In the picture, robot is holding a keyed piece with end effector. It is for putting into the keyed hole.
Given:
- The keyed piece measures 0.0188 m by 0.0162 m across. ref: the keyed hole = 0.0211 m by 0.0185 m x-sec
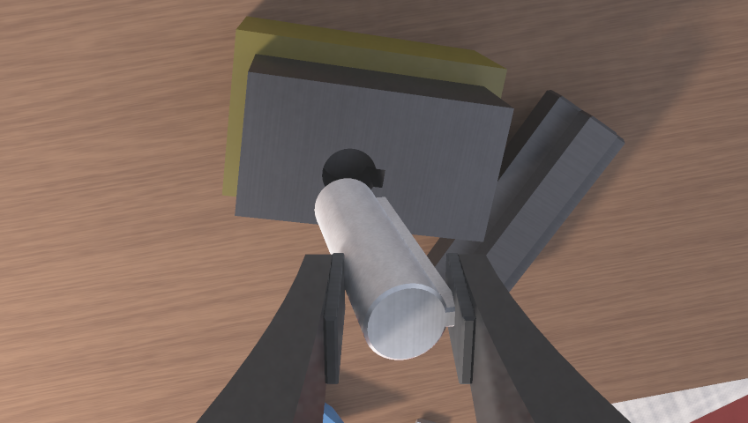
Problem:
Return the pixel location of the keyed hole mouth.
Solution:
(349, 174)
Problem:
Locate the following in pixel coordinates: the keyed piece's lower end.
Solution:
(344, 206)
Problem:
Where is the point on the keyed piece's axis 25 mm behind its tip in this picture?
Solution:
(366, 246)
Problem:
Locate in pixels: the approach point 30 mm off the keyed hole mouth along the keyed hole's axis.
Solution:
(356, 206)
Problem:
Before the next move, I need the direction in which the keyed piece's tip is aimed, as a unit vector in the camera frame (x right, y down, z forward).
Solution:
[-0.23, -0.36, 0.90]
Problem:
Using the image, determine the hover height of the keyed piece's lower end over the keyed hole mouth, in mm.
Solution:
51.2
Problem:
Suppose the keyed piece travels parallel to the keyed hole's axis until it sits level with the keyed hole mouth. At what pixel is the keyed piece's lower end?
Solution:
(335, 152)
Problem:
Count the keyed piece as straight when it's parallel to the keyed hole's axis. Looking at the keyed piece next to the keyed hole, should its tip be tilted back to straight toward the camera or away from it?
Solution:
Its tip should be tilted back away from the camera.
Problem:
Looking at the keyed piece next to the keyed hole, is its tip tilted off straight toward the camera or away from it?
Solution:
Its tip is tilted off toward the camera.
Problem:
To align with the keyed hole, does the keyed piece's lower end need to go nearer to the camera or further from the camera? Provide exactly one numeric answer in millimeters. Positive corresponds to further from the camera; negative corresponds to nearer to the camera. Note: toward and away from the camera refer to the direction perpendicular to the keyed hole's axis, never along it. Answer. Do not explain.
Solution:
+8.7
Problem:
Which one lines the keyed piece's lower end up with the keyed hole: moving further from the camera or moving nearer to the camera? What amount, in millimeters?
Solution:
8.7 mm further
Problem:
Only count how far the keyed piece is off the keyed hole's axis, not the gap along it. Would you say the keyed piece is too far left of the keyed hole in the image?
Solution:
Yes
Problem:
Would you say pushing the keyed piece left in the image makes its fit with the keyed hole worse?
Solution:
Yes
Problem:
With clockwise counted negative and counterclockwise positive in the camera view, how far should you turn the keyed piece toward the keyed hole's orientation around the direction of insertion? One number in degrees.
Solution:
-9°
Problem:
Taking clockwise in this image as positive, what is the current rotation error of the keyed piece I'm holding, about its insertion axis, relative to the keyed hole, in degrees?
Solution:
-9°
